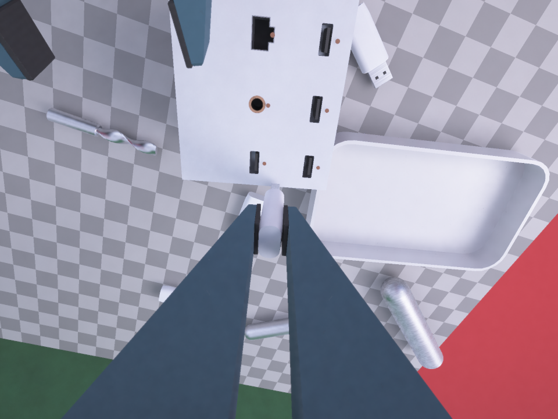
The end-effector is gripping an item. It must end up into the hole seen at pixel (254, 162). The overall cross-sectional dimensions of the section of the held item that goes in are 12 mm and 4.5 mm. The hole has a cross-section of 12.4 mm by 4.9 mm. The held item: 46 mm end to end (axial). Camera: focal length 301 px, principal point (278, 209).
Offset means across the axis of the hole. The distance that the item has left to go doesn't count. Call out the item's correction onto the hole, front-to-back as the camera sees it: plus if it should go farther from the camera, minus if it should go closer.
-16 mm
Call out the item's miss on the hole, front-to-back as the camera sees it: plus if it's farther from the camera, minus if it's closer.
+16 mm
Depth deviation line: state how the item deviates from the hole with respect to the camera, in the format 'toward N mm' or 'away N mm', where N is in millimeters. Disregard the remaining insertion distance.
away 16 mm
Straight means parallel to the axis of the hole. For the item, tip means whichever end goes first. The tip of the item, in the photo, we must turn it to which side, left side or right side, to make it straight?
left
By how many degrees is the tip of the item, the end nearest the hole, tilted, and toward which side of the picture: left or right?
2° to the right
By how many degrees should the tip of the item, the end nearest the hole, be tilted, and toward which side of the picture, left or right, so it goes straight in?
2° to the left
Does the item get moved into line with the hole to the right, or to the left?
left
